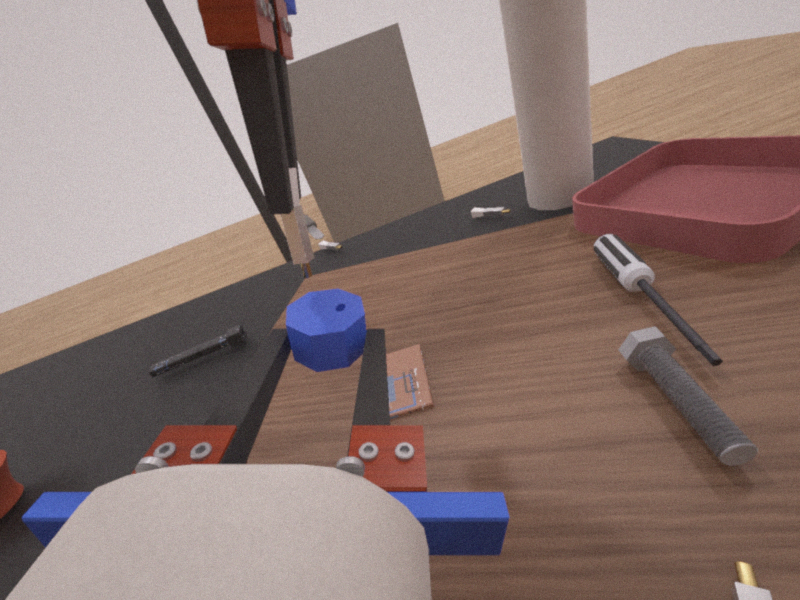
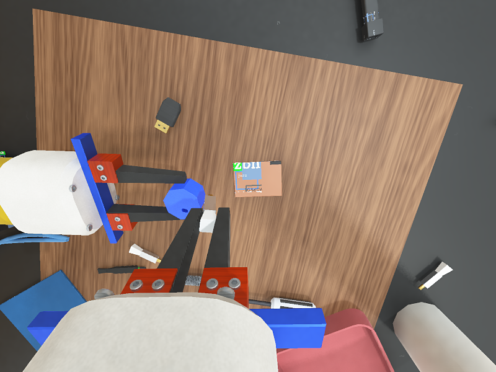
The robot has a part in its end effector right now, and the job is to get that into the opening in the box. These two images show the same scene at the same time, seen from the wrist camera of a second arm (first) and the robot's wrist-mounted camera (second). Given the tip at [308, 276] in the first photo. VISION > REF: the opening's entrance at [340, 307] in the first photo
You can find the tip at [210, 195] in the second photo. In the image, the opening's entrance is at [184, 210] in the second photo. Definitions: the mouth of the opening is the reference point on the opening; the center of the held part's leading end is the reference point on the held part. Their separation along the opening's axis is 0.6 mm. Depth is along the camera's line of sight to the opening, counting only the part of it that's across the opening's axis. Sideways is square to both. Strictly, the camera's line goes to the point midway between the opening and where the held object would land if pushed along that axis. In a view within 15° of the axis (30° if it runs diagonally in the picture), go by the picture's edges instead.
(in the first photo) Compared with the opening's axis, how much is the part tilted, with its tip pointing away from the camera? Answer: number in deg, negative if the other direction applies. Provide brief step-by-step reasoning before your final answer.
If it were straight, the part would be seen about 61° from end-on
It's seen about 76° from end-on
Its rear end leans 76 - 61 = 15° further from the camera, so its tip points nearer to the camera
So: -15

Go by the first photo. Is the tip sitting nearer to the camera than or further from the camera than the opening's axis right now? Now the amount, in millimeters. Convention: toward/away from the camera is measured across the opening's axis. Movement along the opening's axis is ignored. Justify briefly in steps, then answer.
The first photo: tip at [308, 276], opening at [340, 307]
The second photo: tip at [210, 195], opening at [184, 210]
Let g be the gap along the axis, d the offset away from the first photo's camera, and s the offset to the right in the first photo
s ≈ -9.8 mm
In the first photo it looks 13.5 mm out along the axis: 0.83 g + 0.56 d + 0.03 s = 13.5
In the second photo it looks -17.2 mm out along the axis: 0.66 g - 0.52 d + 0.54 s = -17.2
Solving: g = 0.6 mm, d = 23.7 mm
So: Further, 23.7 mm

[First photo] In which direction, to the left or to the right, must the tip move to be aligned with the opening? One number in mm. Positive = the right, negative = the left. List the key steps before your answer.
Tip at [308, 276], opening at [340, 307]
Gap along the axis ≈ 0.6 mm
Pushed straight in, it lands at [308, 278]
Its miss has a component of 26.9 px to the left
Scale that way ≈ 2.74 px/mm
Offset = 26.9 / 2.74 = 9.8 mm
So: 9.8

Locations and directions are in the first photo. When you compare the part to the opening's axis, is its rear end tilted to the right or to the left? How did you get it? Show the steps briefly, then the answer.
Tip at [308, 276]
20 mm back along its center line: [295, 226]
If it were straight, that would be at [299, 229]
The difference has a component of 4.4 px to the left
At about 2.78 px/mm, that's 4.4 / 2.78 = 1.6 mm
Its rear end leans asin(1.6 / 20) = 5° that way, so its tip points to the right
So: Left
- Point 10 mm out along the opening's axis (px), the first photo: [337, 282]
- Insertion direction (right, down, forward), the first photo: [0.02, 0.83, 0.56]
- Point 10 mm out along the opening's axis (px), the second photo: [179, 218]
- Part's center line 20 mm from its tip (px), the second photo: [209, 208]
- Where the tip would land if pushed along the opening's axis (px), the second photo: [210, 195]

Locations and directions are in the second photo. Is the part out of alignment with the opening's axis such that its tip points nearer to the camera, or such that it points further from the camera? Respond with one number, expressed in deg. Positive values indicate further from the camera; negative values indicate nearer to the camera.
13

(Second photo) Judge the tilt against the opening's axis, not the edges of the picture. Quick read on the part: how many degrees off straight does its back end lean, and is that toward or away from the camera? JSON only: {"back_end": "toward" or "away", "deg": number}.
{"back_end": "toward", "deg": 13}

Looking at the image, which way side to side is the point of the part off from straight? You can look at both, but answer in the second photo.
Left

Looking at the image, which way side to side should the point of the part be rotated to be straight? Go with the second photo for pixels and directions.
Right
